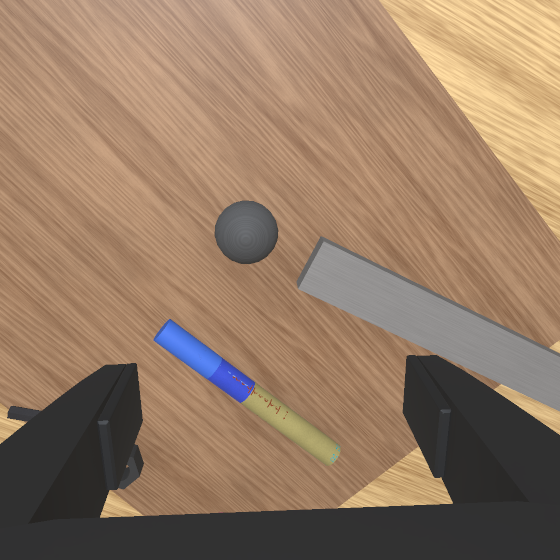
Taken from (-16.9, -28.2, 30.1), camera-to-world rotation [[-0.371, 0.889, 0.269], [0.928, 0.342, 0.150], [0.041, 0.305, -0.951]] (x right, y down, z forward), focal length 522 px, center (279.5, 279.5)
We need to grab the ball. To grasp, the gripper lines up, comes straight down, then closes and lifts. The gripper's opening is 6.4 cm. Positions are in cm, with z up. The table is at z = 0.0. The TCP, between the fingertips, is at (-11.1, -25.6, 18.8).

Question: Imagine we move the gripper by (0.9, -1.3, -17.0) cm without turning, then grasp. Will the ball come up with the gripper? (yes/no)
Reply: yes

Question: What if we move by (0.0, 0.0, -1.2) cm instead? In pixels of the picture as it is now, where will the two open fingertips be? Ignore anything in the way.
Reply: (150, 368) and (391, 361)

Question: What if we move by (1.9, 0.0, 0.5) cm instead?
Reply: (112, 469) and (375, 459)

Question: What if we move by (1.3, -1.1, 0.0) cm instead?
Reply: (81, 423) and (342, 415)

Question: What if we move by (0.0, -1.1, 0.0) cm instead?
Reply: (96, 378) and (364, 370)
